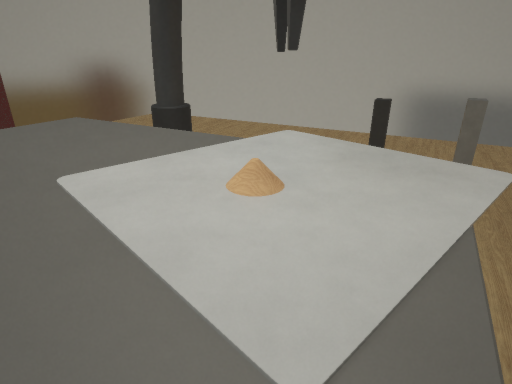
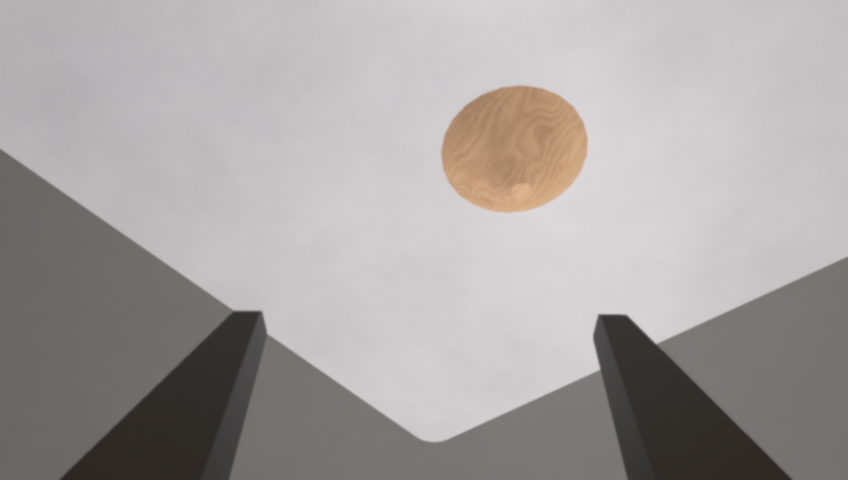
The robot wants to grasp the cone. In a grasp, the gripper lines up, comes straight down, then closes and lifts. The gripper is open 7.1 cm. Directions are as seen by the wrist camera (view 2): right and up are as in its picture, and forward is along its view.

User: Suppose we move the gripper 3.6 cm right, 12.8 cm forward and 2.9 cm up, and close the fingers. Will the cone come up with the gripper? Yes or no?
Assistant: No
